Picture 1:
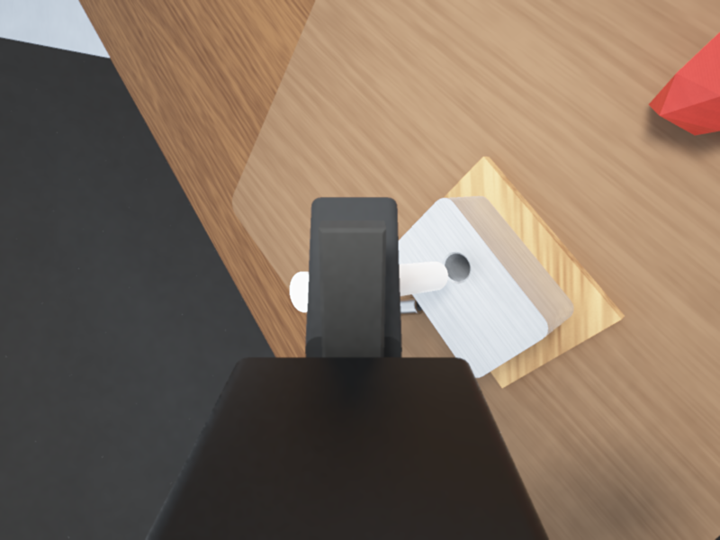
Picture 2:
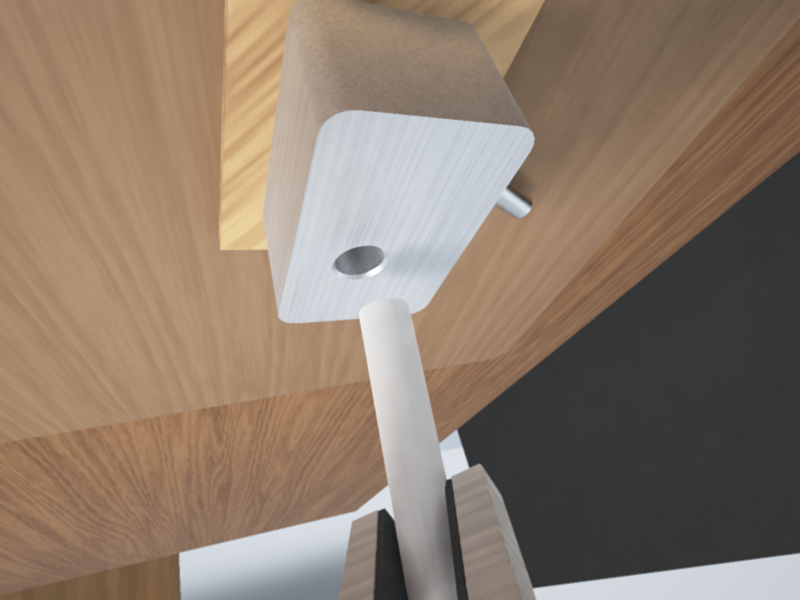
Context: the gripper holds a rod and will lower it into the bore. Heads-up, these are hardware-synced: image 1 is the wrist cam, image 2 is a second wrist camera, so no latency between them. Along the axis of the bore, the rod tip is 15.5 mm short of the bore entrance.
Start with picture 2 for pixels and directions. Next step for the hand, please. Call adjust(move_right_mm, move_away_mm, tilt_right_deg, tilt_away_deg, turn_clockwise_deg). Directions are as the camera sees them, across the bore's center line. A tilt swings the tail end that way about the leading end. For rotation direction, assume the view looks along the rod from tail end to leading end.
adjust(-2.9, -1.7, 4, -4, 0)
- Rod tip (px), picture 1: [435, 275]
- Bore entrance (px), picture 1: [456, 267]
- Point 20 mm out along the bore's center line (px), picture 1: [435, 274]
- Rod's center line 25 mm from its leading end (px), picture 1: [404, 279]
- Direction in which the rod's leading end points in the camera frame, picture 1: [0.67, -0.06, 0.74]
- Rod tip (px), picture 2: [384, 309]
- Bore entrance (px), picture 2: [360, 263]
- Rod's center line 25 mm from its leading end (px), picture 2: [401, 398]
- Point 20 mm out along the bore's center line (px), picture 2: [376, 324]
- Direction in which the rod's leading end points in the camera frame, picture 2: [-0.19, -0.89, 0.41]
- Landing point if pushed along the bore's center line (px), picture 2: [371, 263]
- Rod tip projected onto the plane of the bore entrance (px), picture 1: [451, 270]
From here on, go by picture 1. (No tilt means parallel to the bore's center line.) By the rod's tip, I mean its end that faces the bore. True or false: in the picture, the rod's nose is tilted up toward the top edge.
False
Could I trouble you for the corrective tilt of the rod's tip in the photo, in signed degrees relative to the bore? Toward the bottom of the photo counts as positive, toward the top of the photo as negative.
-6°
